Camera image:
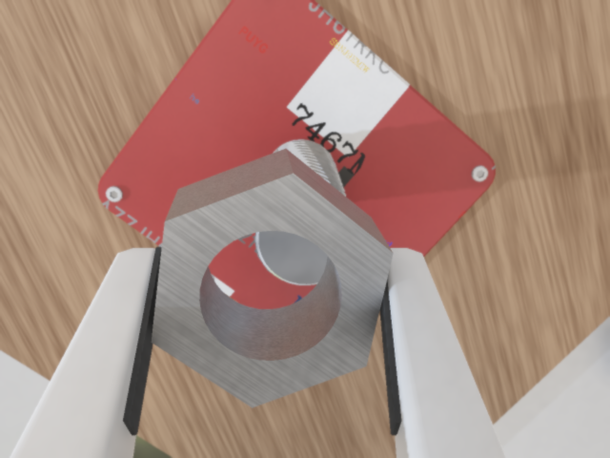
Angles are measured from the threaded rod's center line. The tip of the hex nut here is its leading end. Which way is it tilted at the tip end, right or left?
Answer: left

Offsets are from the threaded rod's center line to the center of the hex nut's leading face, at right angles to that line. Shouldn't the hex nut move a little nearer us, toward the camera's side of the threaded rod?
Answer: No

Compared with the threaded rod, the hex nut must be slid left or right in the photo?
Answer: Right

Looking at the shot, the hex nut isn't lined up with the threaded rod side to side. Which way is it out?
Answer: Left

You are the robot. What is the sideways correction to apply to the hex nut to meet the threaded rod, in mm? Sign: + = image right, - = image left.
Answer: +7 mm
